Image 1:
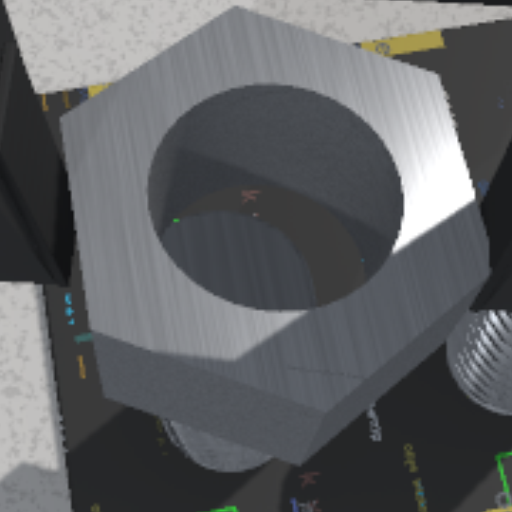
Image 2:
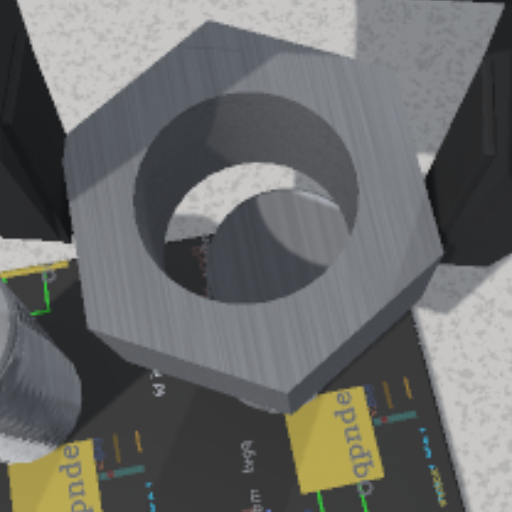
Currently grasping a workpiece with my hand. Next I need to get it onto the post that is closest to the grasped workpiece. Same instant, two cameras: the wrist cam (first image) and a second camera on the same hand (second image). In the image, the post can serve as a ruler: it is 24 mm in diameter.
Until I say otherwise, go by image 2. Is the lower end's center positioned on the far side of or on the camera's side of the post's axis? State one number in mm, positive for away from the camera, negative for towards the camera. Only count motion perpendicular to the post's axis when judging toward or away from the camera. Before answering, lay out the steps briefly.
Image 2: lower end at (256, 249), post at (290, 262)
Image 1: lower end at (259, 279), post at (219, 296)
Let g be the gap along the axis, d the offset away from image 2's camera, and s the offset to the right in image 2
s ≈ -4.8 mm
In image 2 it looks 0.9 mm out along the axis: 0.34 g + 0.94 d + 0.06 s = 0.9
In image 1 it looks 1.4 mm out along the axis: 0.35 g - 0.91 d + 0.22 s = 1.4
Solving: g = 5.3 mm, d = -0.7 mm
Answer: -0.7
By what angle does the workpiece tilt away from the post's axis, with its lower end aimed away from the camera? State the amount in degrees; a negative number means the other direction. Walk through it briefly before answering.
Lower end at (256, 249)
20 mm back along its center line: (245, 195)
If it were straight, that would be at (260, 186)
The difference has a component of 10.3 px towards the camera
At about 8.35 px/mm, that's 10.3 / 8.35 = 1.2 mm
Its back end leans asin(1.2 / 20) = 3° that way, so its lower end points away from the camera
Answer: +3
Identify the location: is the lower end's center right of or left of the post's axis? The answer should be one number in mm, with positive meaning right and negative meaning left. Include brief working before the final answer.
Lower end at (256, 249), post at (290, 262)
Gap along the axis ≈ 5.3 mm
Pushed straight on, it lands at (255, 263)
Its miss has a component of 34.9 px left
Scale that way ≈ 7.27 px/mm
Offset = 34.9 / 7.27 = 4.8 mm
Answer: -4.8
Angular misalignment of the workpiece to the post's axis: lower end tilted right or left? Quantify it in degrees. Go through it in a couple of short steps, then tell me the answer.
Lower end at (256, 249)
20 mm back along its center line: (245, 195)
If it were straight, that would be at (260, 186)
The difference has a component of 13.6 px left
At about 9.1 px/mm, that's 13.6 / 9.1 = 1.5 mm
Its back end leans asin(1.5 / 20) = 4° that way, so its lower end points right
Answer: 4° right
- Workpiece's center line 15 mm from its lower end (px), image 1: (271, 218)
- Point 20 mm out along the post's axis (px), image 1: (211, 227)
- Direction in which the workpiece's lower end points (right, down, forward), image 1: [-0.10, 0.37, 0.92]
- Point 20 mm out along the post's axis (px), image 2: (301, 205)
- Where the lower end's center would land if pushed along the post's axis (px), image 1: (259, 295)
